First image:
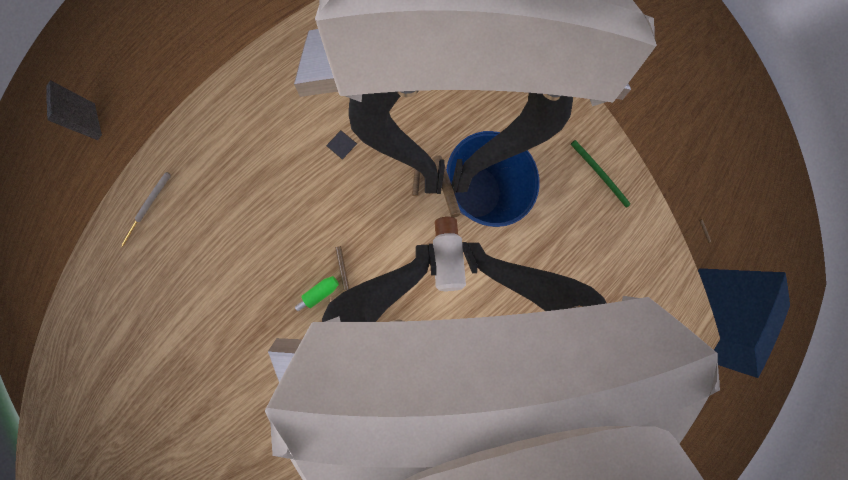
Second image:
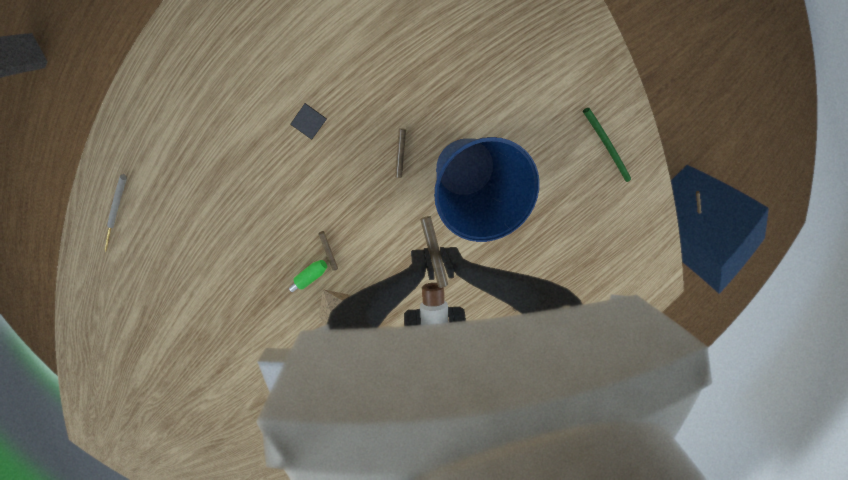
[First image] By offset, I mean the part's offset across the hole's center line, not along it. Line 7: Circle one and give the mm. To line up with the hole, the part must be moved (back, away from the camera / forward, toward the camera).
Back, away from the camera, 2.6 mm
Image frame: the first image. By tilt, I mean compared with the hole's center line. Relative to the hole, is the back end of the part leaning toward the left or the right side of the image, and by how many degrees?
Toward the left side, 11.4 degrees
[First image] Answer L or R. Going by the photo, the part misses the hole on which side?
R
